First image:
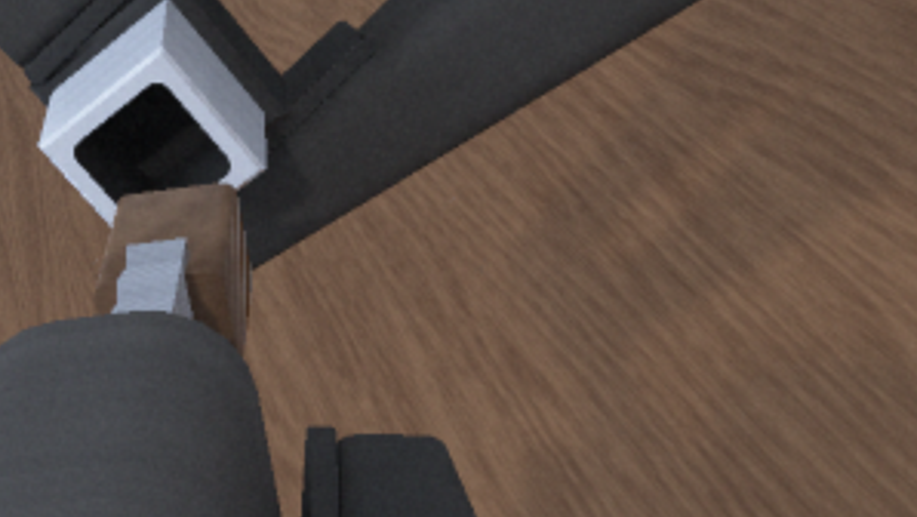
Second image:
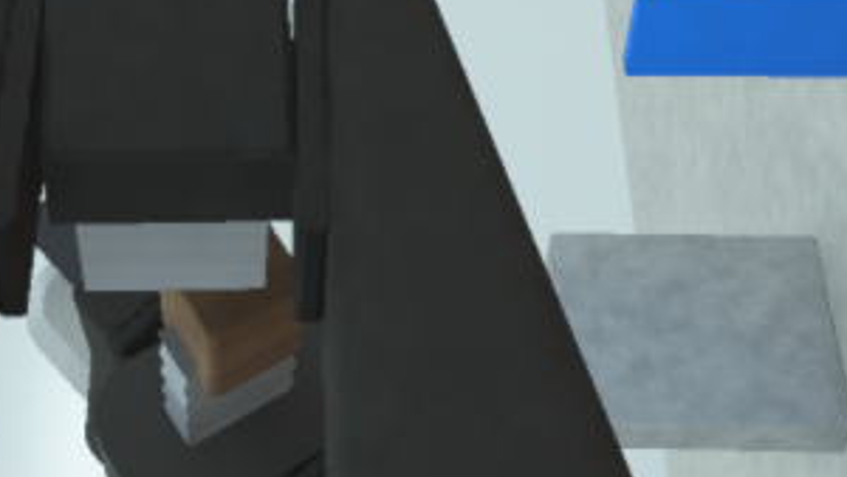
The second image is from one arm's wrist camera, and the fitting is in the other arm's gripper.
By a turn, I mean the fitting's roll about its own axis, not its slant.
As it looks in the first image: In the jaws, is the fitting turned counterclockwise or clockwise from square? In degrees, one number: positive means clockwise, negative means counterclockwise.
-11
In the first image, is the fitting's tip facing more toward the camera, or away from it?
away
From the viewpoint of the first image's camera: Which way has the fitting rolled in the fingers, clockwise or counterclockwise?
counterclockwise
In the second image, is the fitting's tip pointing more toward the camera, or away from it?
toward
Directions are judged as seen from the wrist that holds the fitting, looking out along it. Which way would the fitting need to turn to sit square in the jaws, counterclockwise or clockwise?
clockwise
